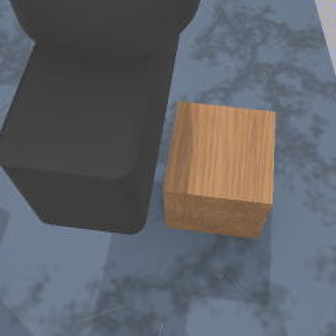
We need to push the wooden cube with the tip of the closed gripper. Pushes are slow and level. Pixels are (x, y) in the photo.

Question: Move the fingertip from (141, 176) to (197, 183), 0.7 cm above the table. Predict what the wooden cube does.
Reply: It slides along with almost no turn.
